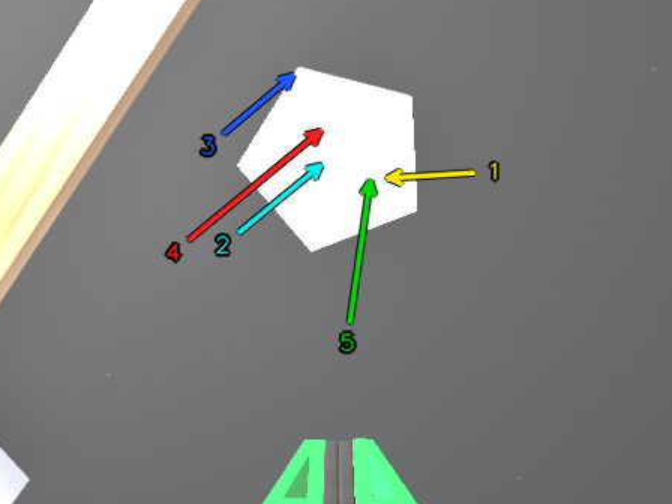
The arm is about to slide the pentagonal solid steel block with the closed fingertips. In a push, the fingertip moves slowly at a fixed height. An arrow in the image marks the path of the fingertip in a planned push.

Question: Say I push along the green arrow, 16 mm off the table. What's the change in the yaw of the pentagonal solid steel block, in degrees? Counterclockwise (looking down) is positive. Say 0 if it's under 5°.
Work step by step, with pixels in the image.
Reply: The push goes from (349, 321) to (370, 181).
In the image, it goes mostly up.
The center of mass is at (335, 155).
The push's line passes right of the center of mass.
Pushing up, right of the center of mass, turns it counterclockwise.
Answer: 12
